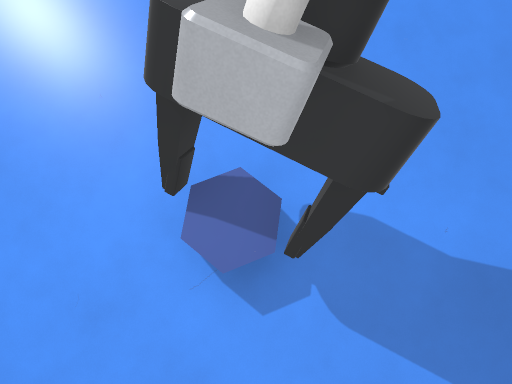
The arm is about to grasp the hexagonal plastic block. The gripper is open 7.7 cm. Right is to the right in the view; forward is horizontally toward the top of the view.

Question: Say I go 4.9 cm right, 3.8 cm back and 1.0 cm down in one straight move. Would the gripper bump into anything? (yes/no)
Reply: yes
